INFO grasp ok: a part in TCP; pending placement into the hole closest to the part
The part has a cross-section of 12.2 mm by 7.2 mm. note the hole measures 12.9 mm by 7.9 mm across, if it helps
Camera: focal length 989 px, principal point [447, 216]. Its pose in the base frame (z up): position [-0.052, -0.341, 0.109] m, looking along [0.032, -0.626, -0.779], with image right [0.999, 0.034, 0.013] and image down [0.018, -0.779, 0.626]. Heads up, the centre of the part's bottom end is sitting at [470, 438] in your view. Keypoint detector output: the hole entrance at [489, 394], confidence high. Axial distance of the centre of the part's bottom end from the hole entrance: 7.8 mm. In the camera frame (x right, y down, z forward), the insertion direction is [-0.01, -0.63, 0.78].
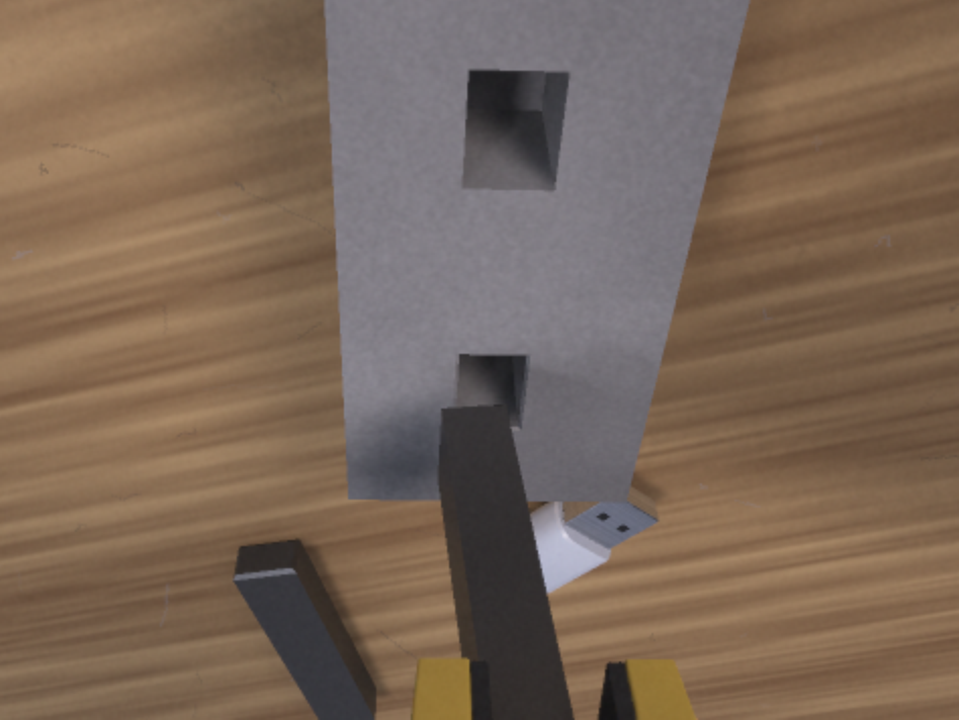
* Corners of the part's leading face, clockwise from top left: [446, 408], [498, 404], [492, 467], [443, 470]
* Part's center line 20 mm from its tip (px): [497, 599]
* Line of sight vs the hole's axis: 49°
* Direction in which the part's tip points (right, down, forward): [-0.12, -0.61, 0.78]
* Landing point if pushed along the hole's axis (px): [468, 385]
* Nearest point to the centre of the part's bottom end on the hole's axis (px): [493, 446]

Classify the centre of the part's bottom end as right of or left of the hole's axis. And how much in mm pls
2.6 mm left

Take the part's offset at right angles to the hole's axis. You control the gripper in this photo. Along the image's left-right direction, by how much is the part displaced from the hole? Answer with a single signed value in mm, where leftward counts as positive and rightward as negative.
+2.6 mm

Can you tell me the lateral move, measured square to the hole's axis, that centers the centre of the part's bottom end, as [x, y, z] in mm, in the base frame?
[2.7, -1.4, 0.0]

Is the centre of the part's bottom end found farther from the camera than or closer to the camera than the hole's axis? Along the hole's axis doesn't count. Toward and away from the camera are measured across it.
Closer

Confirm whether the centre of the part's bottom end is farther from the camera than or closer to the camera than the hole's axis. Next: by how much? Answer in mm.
1.6 mm closer

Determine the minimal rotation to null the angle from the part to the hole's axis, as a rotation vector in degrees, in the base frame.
[1, -6, 0]

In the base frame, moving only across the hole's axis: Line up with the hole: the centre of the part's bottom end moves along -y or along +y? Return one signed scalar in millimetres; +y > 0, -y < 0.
-1.4

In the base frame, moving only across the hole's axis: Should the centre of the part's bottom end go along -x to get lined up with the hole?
No

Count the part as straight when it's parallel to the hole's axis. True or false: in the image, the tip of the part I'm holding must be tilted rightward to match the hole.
True

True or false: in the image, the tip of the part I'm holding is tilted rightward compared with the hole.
False

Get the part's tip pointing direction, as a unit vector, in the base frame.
[-0.10, -0.02, -0.99]

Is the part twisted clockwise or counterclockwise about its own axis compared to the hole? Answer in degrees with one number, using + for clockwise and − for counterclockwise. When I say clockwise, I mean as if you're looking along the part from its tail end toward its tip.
0
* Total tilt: 6°
